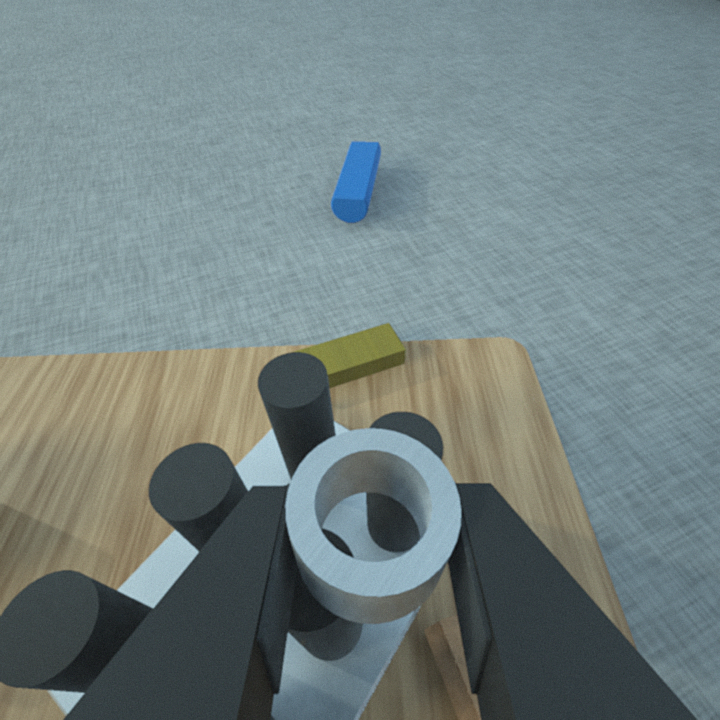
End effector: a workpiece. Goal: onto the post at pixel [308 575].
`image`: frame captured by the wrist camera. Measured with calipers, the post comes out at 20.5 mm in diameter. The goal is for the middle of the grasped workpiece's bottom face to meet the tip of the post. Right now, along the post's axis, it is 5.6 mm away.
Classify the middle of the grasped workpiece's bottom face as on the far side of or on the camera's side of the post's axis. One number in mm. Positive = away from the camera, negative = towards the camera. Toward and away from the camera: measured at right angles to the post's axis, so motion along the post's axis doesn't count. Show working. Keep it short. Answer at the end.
Bottom at [370, 539], post at [308, 575]
Gap along the axis ≈ 5.6 mm
Pushed straight on, it lands at [370, 547]
Its miss has a component of 10.1 px away from the camera
Scale that way ≈ 4.86 px/mm
Offset = 10.1 / 4.86 = 2.1 mm
Answer: 2.1

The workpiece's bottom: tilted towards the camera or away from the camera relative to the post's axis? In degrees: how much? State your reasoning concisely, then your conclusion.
If it were straight, the workpiece would be seen about 17° from end-on
It's seen about 21° from end-on
Its upper end leans 21 - 17 = 4° away from the camera, so its bottom points towards the camera
Answer: 4° towards

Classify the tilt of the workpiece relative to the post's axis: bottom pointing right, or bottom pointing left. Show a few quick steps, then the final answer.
Bottom at [370, 539]
10 mm back along its center line: [371, 519]
If it were straight, that would be at [370, 522]
The difference has a component of 2.7 px right
At about 5.17 px/mm, that's 2.7 / 5.17 = 0.5 mm
Its upper end leans asin(0.5 / 10) = 3° that way, so its bottom points left
Answer: left

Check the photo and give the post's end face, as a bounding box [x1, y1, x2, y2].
[260, 527, 356, 632]

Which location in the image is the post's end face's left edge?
[261, 589]

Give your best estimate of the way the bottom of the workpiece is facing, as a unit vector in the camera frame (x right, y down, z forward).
[-0.01, 0.69, 0.72]

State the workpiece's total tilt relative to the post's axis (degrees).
5
